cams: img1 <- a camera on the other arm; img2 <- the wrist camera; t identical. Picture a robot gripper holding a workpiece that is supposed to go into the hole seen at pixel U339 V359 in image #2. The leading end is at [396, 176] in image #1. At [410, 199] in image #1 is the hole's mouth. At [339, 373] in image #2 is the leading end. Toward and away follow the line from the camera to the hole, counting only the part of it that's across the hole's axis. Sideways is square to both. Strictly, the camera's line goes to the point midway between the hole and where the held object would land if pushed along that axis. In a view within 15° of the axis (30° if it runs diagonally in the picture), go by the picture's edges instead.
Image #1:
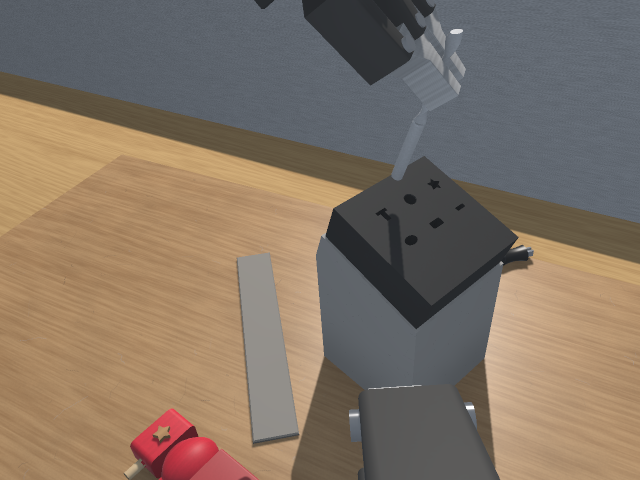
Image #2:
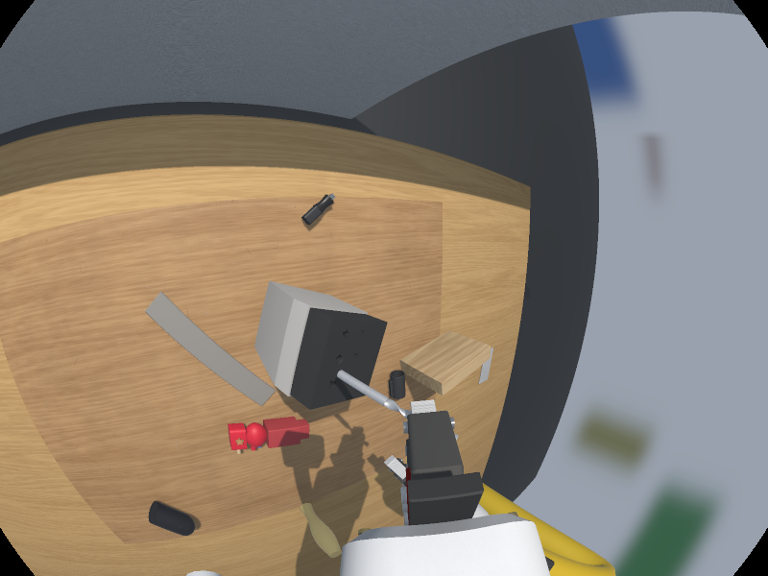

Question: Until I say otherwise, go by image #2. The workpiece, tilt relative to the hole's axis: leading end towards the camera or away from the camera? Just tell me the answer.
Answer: towards
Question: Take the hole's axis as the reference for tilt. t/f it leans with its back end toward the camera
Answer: false
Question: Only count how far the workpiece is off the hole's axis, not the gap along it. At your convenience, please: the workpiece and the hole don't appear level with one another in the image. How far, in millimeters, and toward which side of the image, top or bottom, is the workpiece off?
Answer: Toward the bottom, 6.7 mm
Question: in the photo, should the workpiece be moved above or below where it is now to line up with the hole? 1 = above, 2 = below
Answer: 1
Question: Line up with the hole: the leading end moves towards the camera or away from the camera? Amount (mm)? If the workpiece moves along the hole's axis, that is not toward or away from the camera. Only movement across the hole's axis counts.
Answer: away, 5.6 mm
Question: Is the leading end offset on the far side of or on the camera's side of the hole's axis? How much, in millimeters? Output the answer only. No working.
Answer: camera's side, 5.6 mm
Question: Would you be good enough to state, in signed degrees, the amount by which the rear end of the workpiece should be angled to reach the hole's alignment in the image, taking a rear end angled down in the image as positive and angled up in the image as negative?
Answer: -3°
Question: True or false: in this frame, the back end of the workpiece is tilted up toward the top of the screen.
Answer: False
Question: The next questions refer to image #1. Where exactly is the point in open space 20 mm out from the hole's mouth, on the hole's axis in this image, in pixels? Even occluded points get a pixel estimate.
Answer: [425, 165]
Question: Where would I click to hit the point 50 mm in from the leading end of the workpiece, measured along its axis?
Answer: [435, 81]
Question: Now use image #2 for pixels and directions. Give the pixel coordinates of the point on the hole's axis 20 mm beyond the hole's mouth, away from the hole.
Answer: [365, 373]
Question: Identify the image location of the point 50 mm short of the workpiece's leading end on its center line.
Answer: [419, 420]
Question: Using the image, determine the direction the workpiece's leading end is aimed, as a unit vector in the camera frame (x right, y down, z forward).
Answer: [-0.80, -0.31, 0.51]
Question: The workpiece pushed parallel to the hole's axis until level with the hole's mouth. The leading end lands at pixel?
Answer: [328, 366]
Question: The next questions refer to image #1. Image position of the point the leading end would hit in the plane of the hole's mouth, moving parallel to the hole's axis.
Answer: [390, 191]
